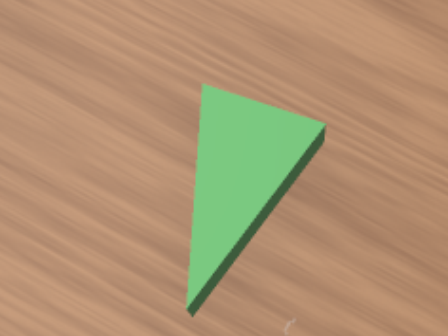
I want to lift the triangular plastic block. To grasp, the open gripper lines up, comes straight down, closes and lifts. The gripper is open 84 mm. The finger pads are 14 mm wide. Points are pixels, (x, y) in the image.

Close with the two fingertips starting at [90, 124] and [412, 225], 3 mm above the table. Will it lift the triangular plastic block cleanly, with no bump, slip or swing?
Yes.
